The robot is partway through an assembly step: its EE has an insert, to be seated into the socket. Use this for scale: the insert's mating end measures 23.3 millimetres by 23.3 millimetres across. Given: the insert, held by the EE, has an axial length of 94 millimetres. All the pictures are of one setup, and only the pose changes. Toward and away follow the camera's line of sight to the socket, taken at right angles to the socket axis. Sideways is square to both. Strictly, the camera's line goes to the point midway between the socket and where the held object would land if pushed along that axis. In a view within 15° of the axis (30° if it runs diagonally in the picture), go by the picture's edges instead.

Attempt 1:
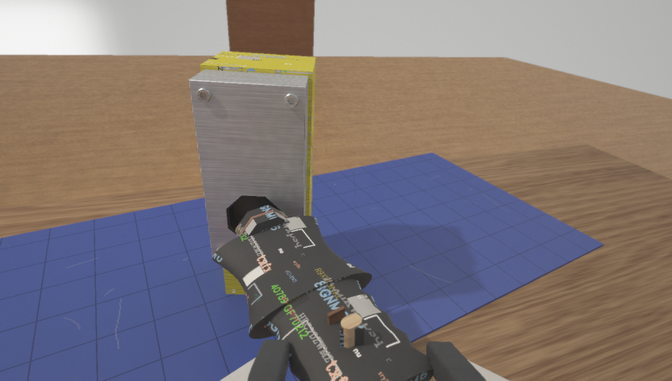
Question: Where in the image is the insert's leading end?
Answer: [261, 228]
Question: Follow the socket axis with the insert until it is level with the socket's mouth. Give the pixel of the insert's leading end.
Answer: [263, 220]
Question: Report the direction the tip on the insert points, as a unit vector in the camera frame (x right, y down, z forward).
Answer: [-0.53, -0.43, 0.73]

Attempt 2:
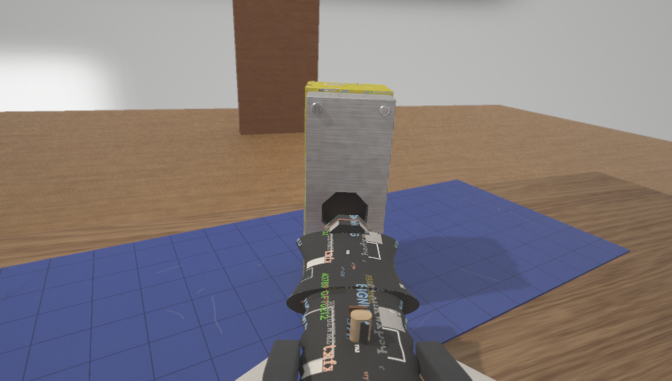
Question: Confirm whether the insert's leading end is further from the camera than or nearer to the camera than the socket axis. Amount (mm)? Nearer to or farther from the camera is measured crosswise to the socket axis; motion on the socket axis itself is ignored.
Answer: 0.0 mm
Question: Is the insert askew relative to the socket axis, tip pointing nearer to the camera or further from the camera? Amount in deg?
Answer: 0°
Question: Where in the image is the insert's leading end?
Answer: [346, 235]
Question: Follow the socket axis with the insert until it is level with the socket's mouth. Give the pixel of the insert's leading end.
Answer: [344, 213]
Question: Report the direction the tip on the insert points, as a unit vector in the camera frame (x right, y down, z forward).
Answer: [-0.03, -0.37, 0.93]

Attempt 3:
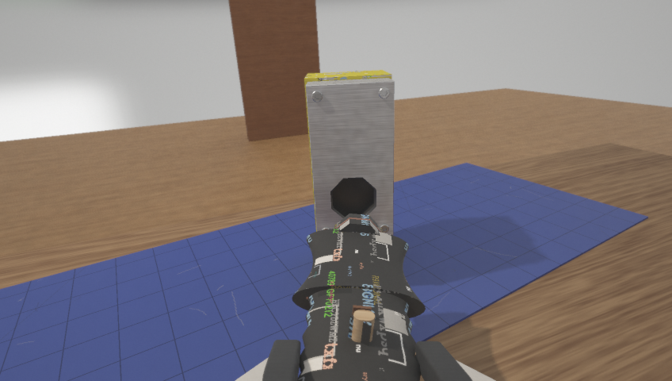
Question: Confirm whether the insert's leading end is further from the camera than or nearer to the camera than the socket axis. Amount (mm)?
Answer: further, 6.0 mm
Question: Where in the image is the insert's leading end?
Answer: [357, 234]
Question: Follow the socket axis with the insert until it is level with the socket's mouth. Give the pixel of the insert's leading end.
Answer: [353, 208]
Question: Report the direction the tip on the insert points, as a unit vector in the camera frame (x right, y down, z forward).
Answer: [0.03, -0.37, 0.93]

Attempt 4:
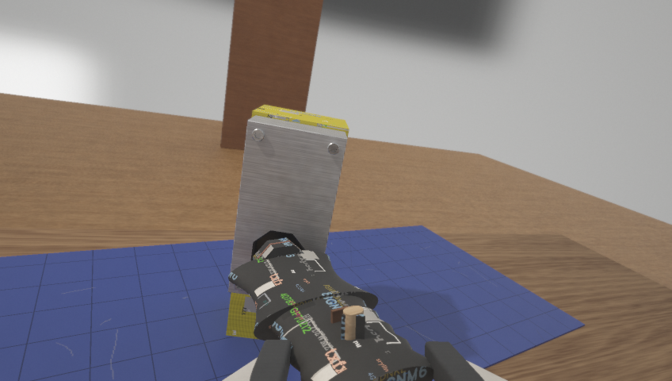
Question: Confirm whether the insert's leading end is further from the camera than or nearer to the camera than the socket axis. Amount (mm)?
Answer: further, 0.2 mm
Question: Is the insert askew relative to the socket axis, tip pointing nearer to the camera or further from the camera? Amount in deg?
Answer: further, 11°
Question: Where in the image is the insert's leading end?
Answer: [276, 261]
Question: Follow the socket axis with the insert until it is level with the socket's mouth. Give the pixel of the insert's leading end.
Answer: [277, 256]
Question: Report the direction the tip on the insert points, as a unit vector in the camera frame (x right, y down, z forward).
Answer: [-0.46, -0.21, 0.86]

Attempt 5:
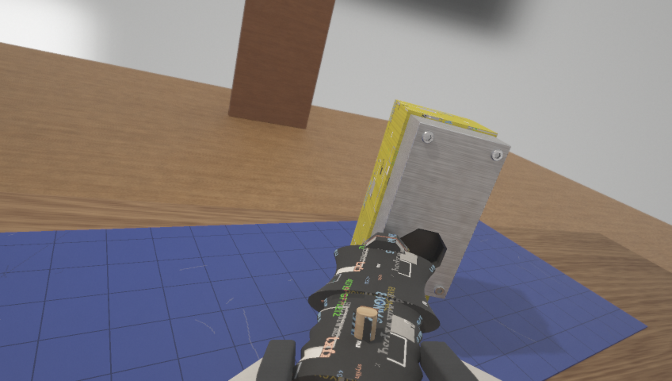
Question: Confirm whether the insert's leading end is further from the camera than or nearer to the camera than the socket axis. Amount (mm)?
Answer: nearer, 7.9 mm
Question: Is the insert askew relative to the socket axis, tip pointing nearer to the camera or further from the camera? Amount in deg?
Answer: further, 12°
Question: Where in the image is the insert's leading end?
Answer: [385, 254]
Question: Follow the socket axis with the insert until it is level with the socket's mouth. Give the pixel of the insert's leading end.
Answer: [384, 250]
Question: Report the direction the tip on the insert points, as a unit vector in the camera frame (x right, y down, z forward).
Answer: [0.20, -0.24, 0.95]

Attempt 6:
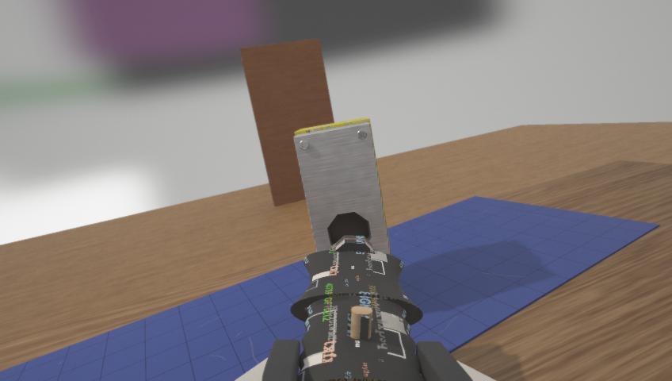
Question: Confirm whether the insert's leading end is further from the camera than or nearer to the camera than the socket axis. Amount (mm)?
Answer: nearer, 1.6 mm
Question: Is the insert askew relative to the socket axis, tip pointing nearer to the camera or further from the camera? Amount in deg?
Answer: 0°
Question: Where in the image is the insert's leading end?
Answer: [353, 256]
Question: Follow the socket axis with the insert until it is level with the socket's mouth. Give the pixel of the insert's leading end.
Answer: [351, 230]
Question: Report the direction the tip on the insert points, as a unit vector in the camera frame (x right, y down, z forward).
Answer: [0.01, -0.22, 0.98]

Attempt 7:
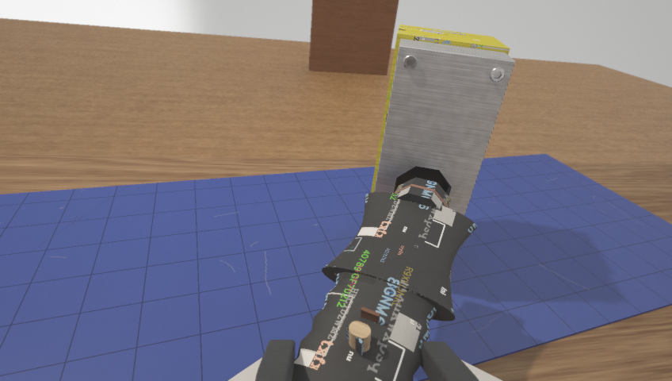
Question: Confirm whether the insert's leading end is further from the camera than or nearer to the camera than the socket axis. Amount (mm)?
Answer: nearer, 3.1 mm
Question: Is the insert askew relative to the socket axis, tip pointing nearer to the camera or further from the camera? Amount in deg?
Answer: nearer, 9°
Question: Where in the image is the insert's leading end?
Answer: [423, 198]
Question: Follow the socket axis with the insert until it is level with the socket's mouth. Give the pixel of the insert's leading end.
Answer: [422, 186]
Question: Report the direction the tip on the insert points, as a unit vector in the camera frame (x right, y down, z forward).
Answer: [0.41, -0.61, 0.68]

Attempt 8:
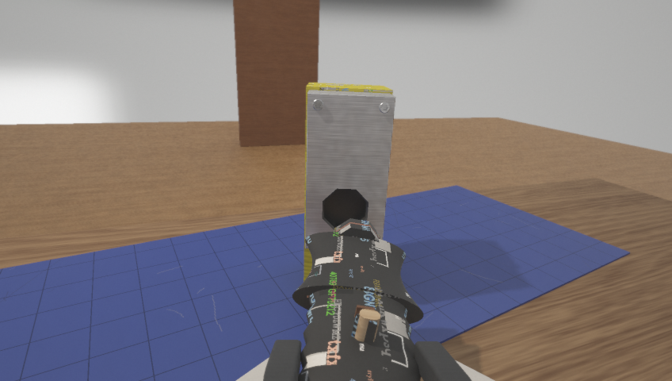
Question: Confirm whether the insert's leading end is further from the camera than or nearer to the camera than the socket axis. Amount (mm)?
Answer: further, 5.2 mm
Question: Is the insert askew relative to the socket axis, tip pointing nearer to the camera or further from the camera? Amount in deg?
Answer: 0°
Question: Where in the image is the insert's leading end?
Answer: [355, 239]
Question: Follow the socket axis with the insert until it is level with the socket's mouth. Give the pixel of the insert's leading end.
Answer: [352, 218]
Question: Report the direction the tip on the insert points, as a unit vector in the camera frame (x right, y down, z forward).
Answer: [0.02, -0.33, 0.94]
